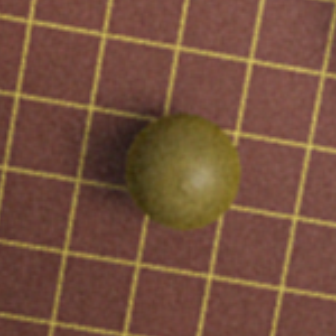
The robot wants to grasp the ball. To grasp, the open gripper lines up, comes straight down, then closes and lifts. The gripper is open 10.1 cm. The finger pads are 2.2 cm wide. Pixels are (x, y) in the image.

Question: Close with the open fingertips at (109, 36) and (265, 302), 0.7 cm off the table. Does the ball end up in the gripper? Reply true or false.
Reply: true
